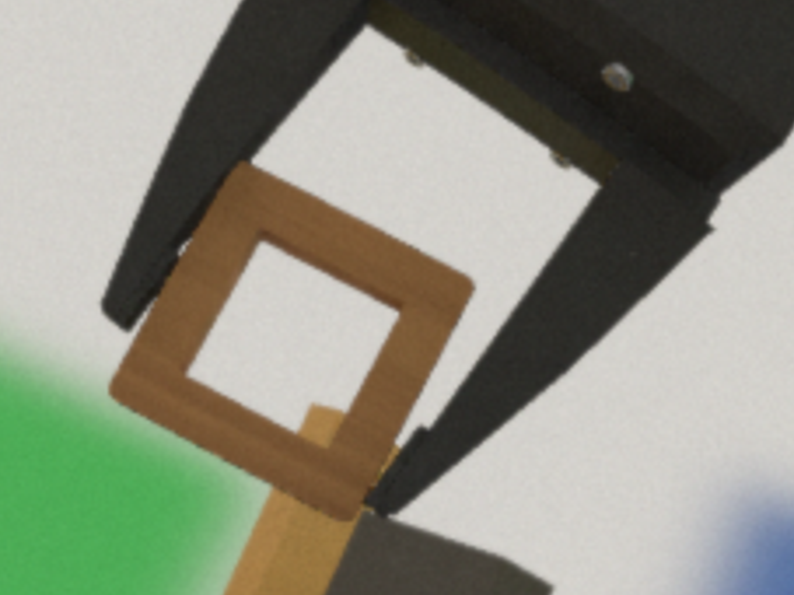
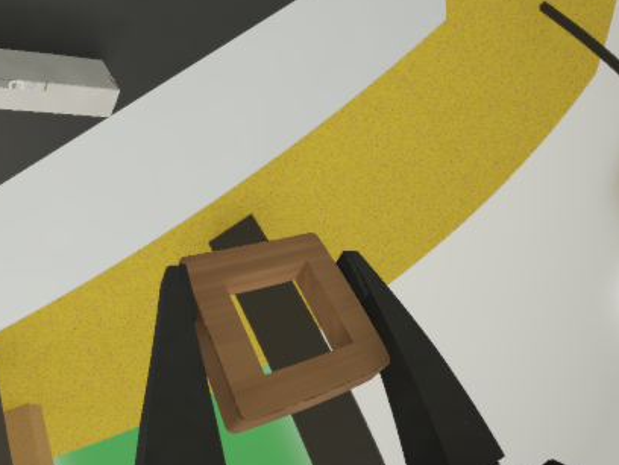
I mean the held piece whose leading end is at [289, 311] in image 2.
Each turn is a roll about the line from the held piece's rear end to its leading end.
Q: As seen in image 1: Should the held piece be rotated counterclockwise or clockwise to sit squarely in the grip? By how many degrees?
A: clockwise, 8°

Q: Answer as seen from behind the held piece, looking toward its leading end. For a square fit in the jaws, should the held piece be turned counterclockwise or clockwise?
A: counterclockwise
